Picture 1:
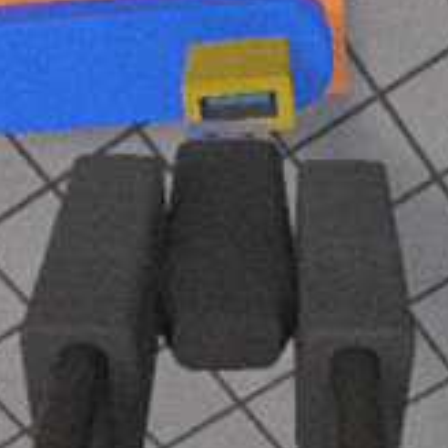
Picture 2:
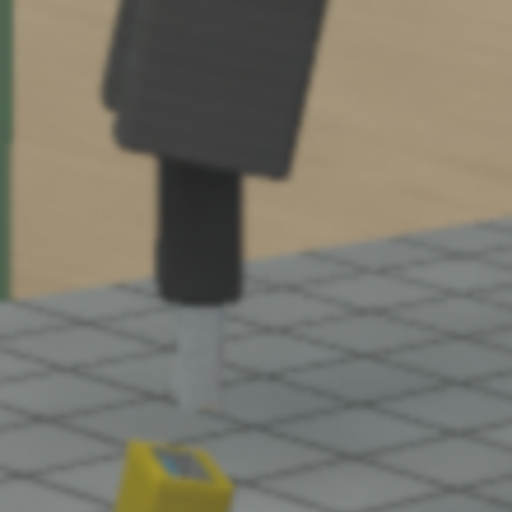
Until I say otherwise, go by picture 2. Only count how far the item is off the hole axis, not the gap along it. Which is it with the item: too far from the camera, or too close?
Too close to the camera, 1.2 mm.

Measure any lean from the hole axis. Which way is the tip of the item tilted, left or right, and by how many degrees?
Right, 11 degrees
